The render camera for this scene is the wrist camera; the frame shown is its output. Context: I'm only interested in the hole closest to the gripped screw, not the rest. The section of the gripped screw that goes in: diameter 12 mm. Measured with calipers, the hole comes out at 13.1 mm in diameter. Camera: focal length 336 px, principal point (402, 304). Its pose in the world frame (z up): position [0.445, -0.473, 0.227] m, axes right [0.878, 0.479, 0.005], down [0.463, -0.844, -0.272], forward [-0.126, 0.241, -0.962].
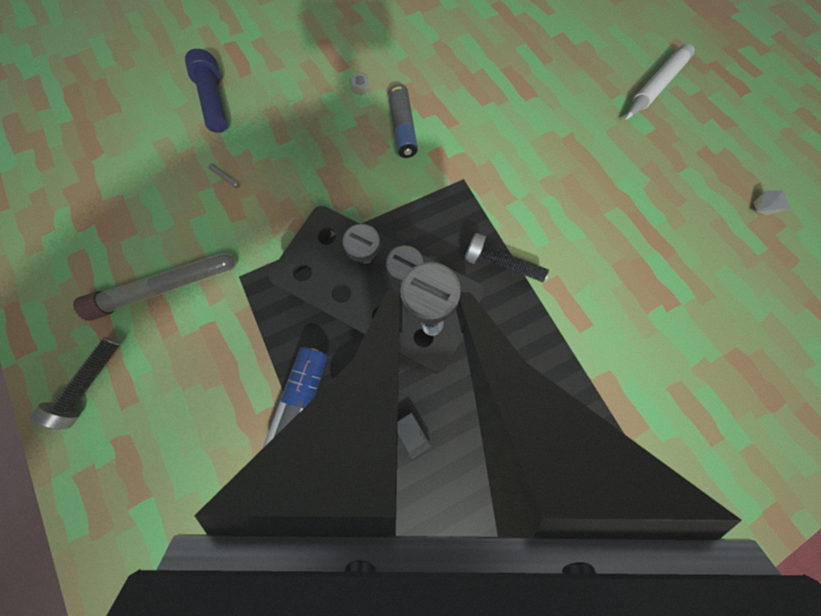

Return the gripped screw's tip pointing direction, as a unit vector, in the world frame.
[0.09, 0.05, -0.99]
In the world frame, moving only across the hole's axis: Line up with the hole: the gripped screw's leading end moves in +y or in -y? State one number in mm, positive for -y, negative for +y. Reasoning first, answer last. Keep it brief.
Move right ≈ -2.8 mm, along [0.88, 0.48, 0.00]
Move down in the image ≈ 1.1 mm, along [0.48, -0.88, 0.00]
y: -2.8 × 0.48 + 1.1 × -0.88 = -2.3 mm
Answer: +2.3
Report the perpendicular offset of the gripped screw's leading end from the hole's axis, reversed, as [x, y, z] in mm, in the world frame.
[-1.9, -2.3, 0.0]
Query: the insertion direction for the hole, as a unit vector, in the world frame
[0.00, 0.00, -1.00]
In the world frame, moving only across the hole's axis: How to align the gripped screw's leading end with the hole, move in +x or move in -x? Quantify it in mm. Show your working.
Move right ≈ -2.8 mm, along [0.88, 0.48, 0.00]
Move down in the image ≈ 1.1 mm, along [0.48, -0.88, 0.00]
x: -2.8 × 0.88 + 1.1 × 0.48 = -1.9 mm
Answer: -x, 1.9 mm
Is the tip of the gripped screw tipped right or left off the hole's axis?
right
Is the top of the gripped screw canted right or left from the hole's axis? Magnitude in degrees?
left, 6 deg
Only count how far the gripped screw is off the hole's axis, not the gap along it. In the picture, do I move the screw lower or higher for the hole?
Move it lower in the picture.
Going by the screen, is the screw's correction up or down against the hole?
The correction is down on the screen.
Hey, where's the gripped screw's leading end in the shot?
(432, 325)
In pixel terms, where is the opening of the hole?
(423, 337)
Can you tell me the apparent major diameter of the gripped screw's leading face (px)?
21 px
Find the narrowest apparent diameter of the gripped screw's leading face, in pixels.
20 px
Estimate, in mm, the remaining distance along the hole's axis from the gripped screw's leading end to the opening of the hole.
Unclear when looking along the axis: about 29 to 52 mm. A look from the side would settle it.
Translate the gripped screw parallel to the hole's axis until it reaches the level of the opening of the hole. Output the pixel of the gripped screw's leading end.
(427, 335)
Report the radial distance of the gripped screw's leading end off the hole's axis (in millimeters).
3.0 mm
